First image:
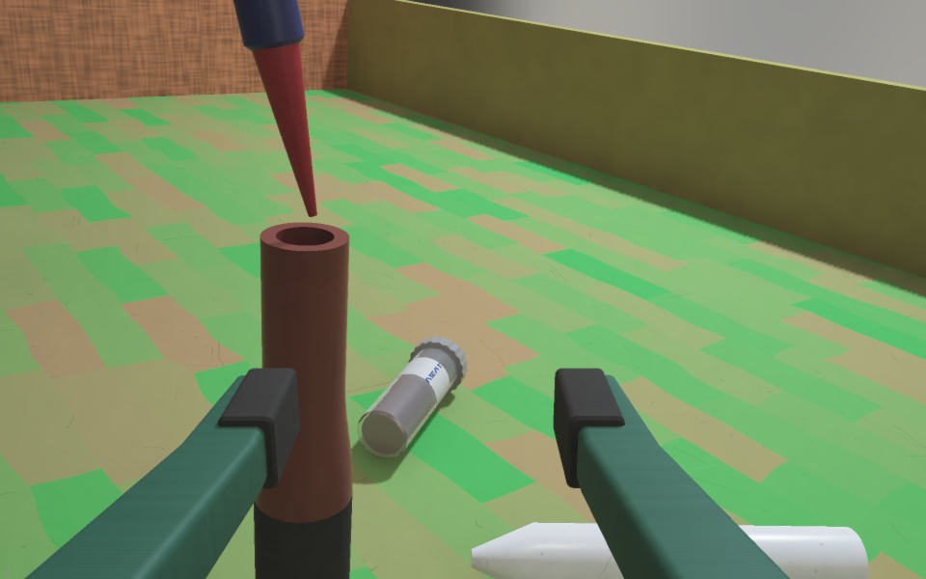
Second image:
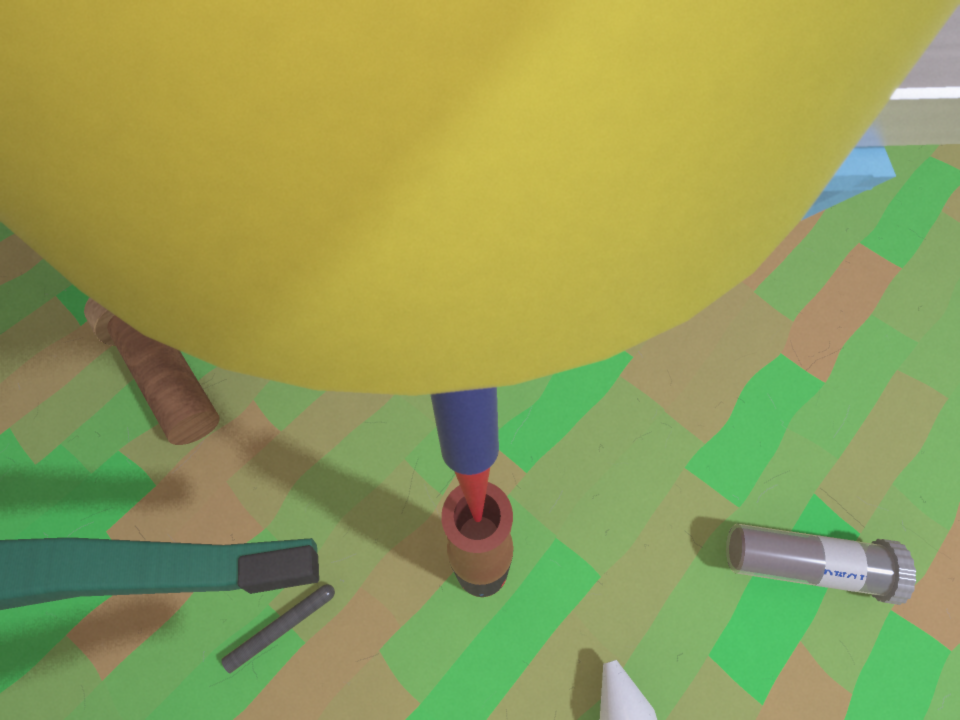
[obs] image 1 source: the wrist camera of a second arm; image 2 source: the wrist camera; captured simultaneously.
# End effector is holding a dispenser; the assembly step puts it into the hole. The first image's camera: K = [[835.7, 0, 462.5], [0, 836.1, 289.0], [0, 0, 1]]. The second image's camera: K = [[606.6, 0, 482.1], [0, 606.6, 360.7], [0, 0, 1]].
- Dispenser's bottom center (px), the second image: (477,518)
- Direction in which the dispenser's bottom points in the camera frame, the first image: [0.14, 0.92, 0.37]
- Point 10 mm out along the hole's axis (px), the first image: (305,191)
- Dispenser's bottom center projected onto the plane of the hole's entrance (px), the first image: (312,236)
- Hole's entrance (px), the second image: (477,515)
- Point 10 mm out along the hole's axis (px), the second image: (476,508)
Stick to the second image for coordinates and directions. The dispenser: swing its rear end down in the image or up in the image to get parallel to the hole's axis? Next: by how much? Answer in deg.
Down, 13 deg
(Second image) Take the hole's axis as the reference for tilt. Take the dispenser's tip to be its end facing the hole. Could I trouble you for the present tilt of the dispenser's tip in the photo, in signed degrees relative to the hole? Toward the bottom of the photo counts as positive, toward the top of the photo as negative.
+13°
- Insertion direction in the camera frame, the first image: [-0.08, 0.92, 0.38]
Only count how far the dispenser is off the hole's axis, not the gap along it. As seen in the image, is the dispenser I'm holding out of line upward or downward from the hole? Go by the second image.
downward
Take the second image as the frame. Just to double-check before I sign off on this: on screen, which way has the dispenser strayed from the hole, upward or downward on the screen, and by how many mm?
Downward, 2 mm
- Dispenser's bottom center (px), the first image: (312,215)
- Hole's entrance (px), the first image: (305,236)
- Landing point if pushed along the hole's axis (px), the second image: (478,521)
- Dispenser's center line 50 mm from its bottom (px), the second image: (466,415)
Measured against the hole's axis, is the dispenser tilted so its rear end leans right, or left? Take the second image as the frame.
Left
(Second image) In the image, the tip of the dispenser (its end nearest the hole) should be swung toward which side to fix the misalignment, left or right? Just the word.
left
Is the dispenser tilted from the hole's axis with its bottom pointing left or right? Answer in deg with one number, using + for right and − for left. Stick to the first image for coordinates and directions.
12
